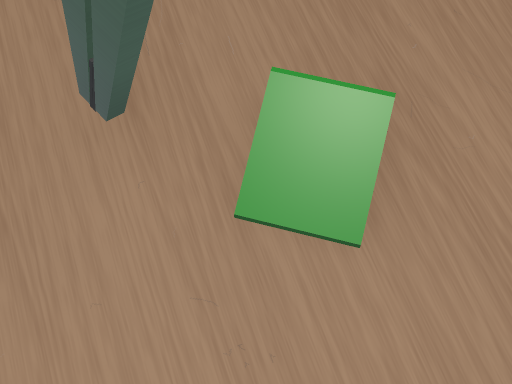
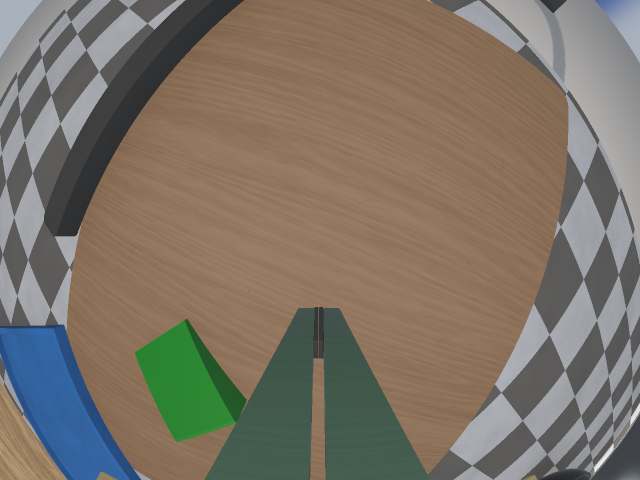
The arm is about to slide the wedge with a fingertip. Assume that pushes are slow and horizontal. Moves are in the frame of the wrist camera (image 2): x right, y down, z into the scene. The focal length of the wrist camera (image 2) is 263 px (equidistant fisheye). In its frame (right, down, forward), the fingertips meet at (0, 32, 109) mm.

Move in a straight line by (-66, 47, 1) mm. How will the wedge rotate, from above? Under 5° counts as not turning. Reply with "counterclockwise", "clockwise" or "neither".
neither
